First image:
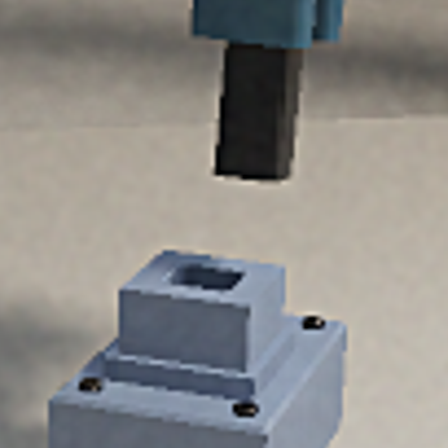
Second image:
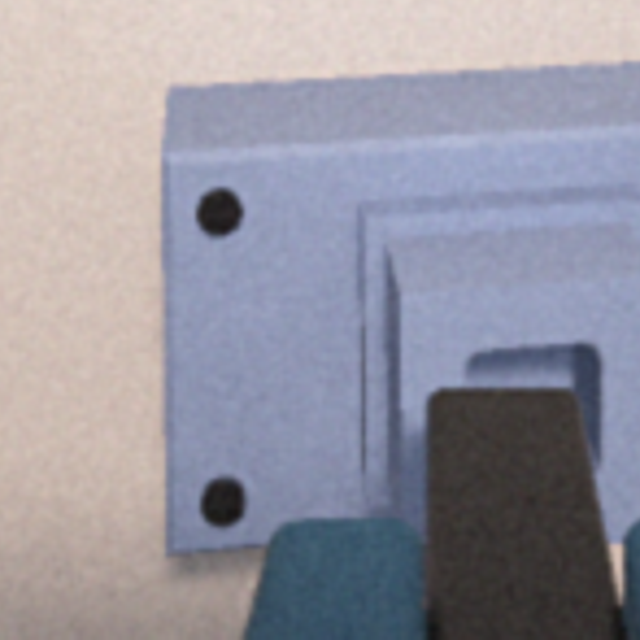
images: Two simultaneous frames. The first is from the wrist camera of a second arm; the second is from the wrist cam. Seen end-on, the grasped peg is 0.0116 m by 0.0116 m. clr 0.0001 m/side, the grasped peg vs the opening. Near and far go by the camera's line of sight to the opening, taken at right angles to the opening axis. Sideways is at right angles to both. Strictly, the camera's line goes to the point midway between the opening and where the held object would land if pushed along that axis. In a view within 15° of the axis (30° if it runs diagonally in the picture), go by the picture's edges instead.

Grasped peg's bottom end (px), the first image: (252, 175)
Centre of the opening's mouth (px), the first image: (205, 276)
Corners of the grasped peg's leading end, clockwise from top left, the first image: (211, 175), (230, 167), (293, 175), (276, 183)
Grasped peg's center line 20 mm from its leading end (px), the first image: (263, 61)
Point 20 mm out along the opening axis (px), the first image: (209, 166)
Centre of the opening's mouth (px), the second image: (534, 418)
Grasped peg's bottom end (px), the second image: (503, 465)
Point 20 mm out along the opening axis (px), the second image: (590, 558)
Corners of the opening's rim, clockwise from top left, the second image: (466, 355), (600, 344), (602, 480), (468, 492)
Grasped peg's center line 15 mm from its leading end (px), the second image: (515, 590)
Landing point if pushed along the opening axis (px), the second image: (465, 353)
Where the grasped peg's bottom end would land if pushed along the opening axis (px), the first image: (248, 271)
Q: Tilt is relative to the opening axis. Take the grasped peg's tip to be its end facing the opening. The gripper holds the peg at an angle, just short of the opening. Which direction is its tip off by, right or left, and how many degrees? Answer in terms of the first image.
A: Left, 3 degrees
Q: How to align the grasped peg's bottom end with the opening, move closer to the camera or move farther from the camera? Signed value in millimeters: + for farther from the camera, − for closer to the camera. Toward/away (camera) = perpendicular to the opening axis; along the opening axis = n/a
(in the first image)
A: -4.0
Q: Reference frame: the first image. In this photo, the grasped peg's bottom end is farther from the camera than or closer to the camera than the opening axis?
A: Farther
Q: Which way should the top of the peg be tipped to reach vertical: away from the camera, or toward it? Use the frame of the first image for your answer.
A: toward
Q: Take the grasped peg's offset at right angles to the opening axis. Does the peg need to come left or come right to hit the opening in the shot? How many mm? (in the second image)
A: Right, 3.6 mm
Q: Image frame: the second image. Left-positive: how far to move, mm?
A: -3.6 mm
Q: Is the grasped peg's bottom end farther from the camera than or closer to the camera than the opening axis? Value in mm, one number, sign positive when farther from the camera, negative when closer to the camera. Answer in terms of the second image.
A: -7.8
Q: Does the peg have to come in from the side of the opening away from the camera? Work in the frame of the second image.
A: No
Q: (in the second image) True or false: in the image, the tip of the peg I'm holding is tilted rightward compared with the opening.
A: True
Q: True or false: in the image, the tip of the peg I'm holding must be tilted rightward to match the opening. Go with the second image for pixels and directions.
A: False
